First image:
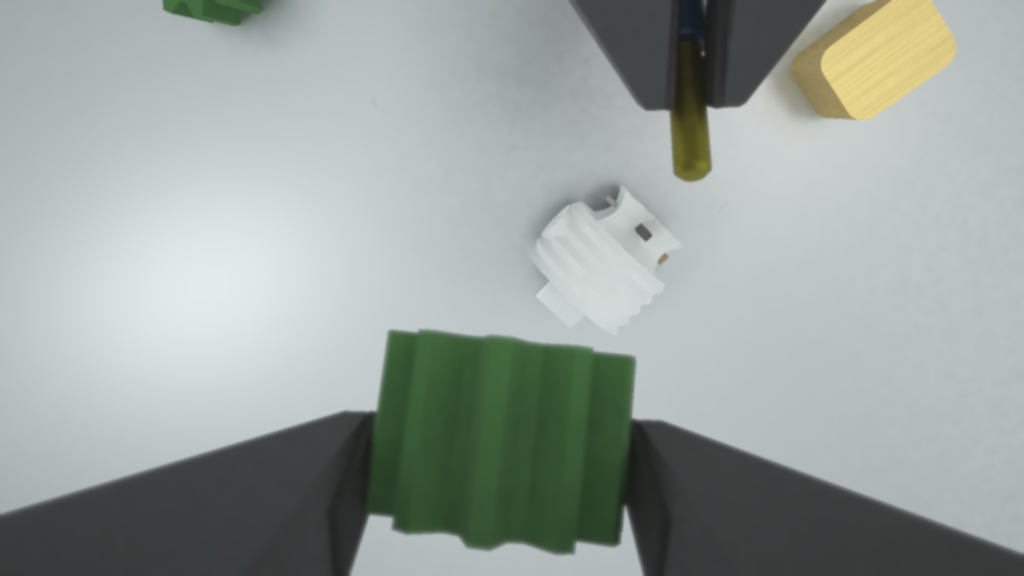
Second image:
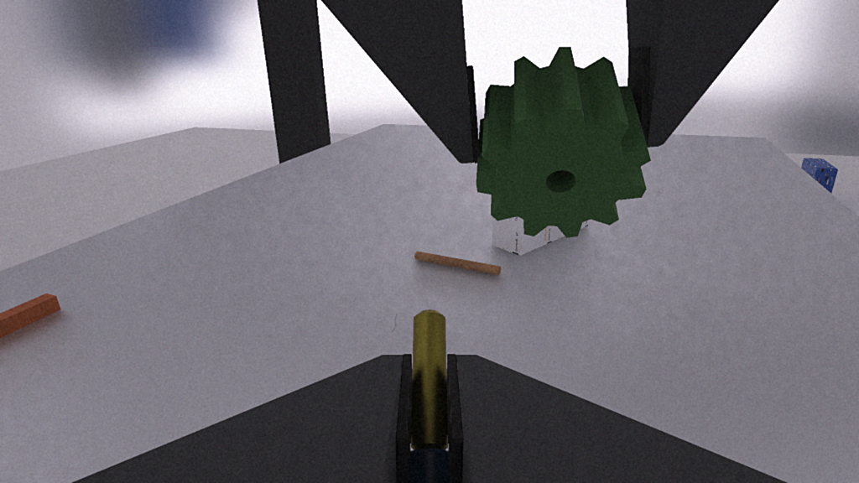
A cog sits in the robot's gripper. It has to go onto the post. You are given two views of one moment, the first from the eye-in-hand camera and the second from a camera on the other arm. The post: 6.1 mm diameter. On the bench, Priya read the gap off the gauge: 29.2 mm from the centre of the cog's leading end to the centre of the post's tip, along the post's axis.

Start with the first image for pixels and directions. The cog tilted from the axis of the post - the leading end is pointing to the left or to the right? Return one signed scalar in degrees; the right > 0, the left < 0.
6

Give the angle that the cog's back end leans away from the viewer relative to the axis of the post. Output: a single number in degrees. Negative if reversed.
8

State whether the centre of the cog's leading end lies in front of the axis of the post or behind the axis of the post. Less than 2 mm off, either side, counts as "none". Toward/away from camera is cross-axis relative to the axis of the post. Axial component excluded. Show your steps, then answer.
The first image: leading end at [512, 346], post at [692, 175]
The second image: leading end at [560, 181], post at [429, 314]
Let g be the gap along the axis, d the offset away from the first image's camera, and s the offset to the right in the first image
s ≈ -27.9 mm
In the first image it looks 21.5 mm out along the axis: 0.89 g + 0.46 d + 0.07 s = 21.5
In the second image it looks 28.1 mm out along the axis: 0.91 g - 0.42 d + 0.02 s = 28.1
Solving: g = 29.1 mm, d = -5.3 mm
=> In front

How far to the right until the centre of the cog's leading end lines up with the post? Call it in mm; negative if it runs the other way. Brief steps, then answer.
Leading end at [512, 346], post at [692, 175]
Gap along the axis ≈ 29.2 mm
Pushed straight on, it lands at [517, 168]
Its miss has a component of 175.2 px to the left
Scale that way ≈ 6.27 px/mm
Offset = 175.2 / 6.27 = 27.9 mm
=> 27.9

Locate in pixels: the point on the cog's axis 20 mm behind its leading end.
[497, 487]

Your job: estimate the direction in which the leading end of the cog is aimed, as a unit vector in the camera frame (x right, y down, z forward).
[0.11, -0.98, 0.16]

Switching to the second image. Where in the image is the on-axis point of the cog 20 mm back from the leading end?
[555, 126]

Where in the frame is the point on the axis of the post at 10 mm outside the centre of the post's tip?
[429, 268]

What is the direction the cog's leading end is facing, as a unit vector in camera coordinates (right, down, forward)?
[-0.10, 0.74, -0.66]

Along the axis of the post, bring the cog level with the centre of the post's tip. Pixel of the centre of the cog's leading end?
[582, 304]
